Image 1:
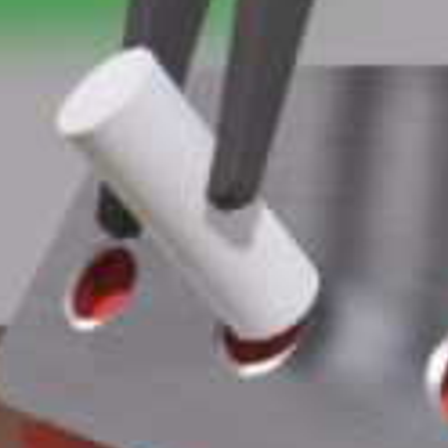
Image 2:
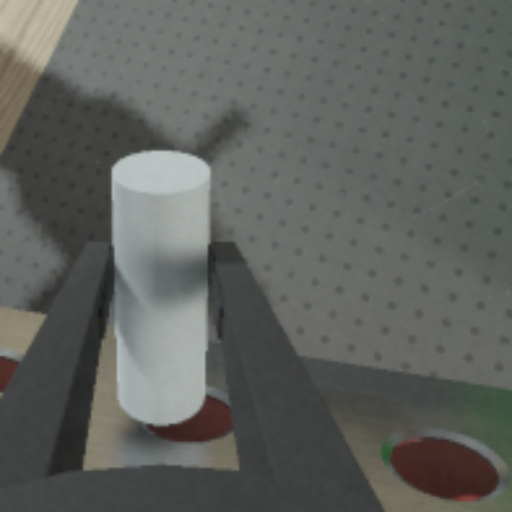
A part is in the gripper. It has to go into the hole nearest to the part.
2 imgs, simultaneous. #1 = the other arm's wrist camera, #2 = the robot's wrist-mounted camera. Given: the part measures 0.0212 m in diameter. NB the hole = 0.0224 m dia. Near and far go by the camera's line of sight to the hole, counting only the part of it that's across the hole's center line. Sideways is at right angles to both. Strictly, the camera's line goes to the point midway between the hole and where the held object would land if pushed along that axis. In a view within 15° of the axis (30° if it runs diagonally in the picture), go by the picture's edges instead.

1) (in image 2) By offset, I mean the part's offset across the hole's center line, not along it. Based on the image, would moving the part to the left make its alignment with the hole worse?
Yes

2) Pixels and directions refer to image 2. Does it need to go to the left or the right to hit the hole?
right

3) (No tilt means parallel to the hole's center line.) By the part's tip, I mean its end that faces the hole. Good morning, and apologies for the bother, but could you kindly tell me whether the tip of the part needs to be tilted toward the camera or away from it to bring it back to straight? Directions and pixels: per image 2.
Toward

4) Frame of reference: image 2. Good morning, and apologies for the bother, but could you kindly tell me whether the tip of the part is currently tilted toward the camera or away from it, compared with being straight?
Away

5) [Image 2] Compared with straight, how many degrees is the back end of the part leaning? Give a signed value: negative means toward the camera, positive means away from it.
-12°
